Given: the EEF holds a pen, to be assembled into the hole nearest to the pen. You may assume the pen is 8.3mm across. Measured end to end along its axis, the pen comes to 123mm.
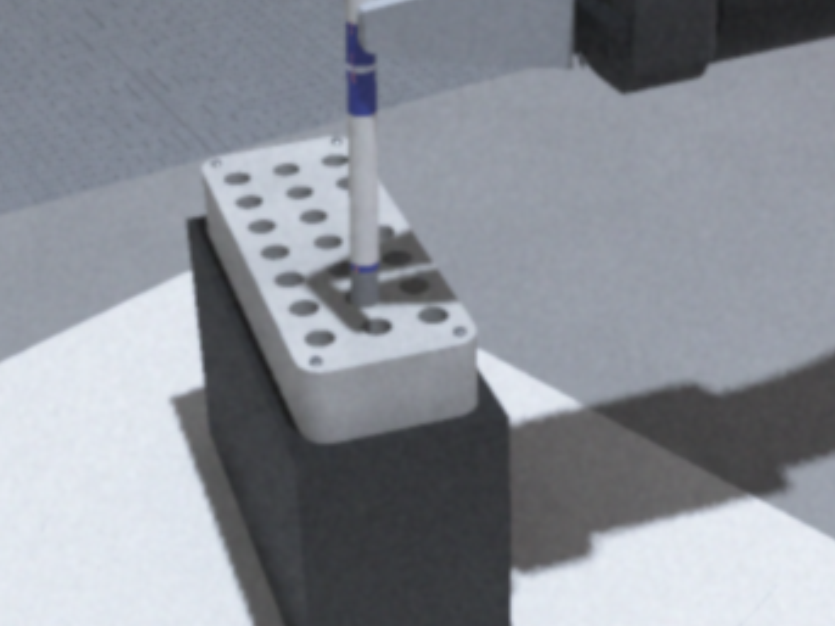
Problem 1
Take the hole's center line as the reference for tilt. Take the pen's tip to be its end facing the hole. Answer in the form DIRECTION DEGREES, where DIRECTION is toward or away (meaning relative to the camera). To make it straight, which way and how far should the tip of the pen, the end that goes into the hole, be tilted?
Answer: away 2

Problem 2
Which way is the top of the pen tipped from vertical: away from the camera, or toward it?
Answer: away

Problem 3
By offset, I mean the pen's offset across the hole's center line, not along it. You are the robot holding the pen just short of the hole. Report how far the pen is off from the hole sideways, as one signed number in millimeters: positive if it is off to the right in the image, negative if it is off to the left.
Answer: -3 mm

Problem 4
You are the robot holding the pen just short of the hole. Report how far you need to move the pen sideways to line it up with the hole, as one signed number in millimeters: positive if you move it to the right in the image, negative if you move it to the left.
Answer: +3 mm

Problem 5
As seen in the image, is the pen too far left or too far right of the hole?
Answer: Too far left

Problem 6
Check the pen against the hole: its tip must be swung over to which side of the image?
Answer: Right

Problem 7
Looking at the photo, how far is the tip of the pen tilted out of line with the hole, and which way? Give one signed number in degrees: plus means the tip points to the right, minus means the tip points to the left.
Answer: -2°

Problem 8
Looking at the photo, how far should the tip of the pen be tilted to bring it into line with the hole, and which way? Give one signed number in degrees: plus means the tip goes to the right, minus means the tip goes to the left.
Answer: 2°
